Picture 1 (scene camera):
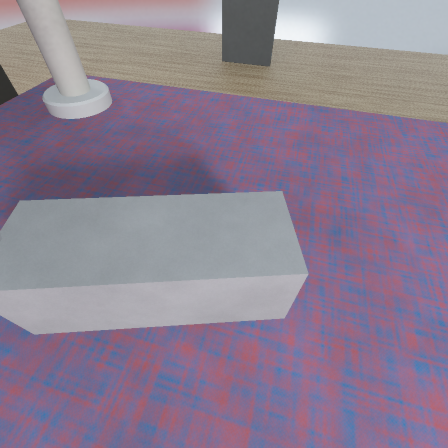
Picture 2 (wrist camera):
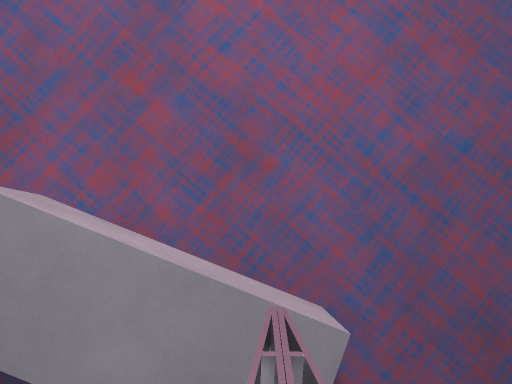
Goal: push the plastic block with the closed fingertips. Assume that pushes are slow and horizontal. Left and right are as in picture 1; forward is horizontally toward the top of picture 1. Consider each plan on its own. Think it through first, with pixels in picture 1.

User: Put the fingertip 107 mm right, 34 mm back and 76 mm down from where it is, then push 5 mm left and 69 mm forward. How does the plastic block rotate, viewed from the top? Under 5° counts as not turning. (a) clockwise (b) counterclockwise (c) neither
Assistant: Center of mass: (158, 262)
Path: (252, 384) to (238, 270)
Looking along the push, its line passes 54 mm right of the center of mass.
Pushing on the right turns it counterclockwise.
Answer: b

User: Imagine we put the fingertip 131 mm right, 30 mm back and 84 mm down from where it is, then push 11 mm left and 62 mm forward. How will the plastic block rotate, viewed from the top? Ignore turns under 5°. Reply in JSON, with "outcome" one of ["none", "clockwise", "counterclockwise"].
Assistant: Center of mass: (158, 262)
Path: (292, 376) to (261, 278)
Looking along the push, its line passes 70 mm right of the center of mass.
Pushing on the right turns it counterclockwise.
Answer: {"outcome": "counterclockwise"}

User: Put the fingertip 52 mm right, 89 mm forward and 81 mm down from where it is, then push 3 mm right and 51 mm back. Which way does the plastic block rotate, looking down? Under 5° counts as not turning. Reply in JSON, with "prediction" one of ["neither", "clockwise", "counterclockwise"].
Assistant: Center of mass: (158, 262)
Path: (176, 217) to (173, 269)
Looking along the push, its line passes 7 mm left of the center of mass.
Pushing on the left turns it clockwise.
Answer: {"prediction": "clockwise"}
